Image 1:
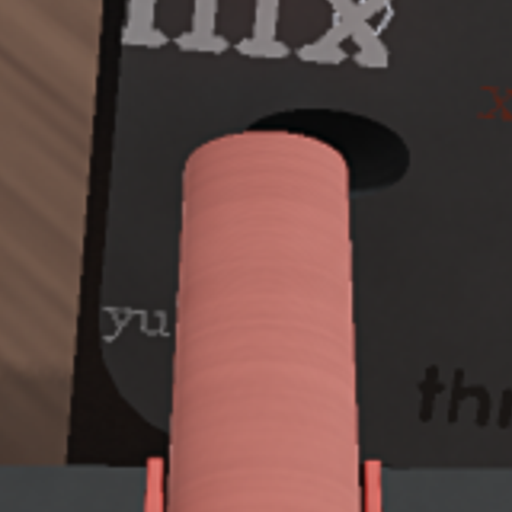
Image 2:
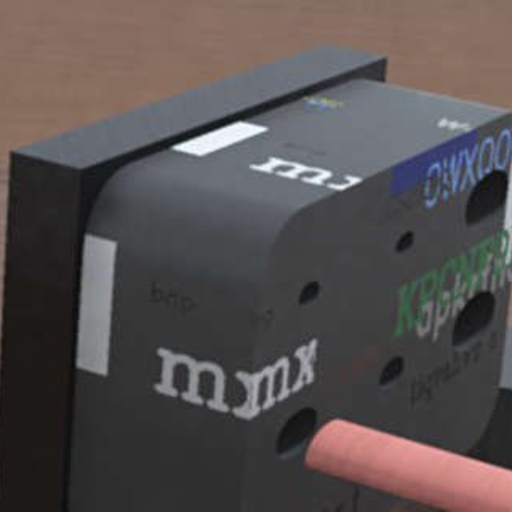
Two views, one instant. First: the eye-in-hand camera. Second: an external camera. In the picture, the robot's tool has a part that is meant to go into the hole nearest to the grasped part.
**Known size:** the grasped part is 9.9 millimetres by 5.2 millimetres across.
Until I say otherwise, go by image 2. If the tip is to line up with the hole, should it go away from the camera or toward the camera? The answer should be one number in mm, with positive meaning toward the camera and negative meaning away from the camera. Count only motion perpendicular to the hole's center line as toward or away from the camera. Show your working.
Image 2: tip at (324, 443), hole at (296, 432)
Image 1: tip at (265, 170), hole at (323, 154)
Let g be the gap along the axis, d the offset away from image 2's camera, and s the offset downward in image 2
s ≈ 0.2 mm
In image 2 it looks 3.8 mm out along the axis: 0.91 g + 0.42 d = 3.8
In image 1 it looks -3.5 mm across the axis (right is positive): 0.83 d - 0.55 s = -3.5
Solving: g = 6.1 mm, d = -4.1 mm
So: -4.1
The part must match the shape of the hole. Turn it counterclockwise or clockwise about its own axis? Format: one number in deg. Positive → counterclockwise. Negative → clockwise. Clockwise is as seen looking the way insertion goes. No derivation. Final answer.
-6
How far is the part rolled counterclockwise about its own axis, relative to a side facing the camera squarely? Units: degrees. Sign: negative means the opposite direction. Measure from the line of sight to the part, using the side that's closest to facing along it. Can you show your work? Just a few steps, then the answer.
Across its tip, its midline runs from (324, 461) to (325, 425)
Square to the camera, that would run from (319, 463) to (330, 424)
So it's rolled about 31° counterclockwise
So: 31
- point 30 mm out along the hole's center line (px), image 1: (329, 396)
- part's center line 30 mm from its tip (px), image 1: (264, 423)
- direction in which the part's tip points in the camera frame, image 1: [0.01, -0.55, 0.83]
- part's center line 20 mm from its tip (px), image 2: (466, 486)
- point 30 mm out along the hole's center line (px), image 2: (506, 496)
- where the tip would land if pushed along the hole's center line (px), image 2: (283, 430)
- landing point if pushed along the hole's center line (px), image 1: (266, 126)
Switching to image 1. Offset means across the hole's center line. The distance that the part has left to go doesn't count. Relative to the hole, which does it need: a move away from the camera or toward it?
away
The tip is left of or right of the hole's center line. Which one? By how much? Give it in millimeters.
left, 3.6 mm
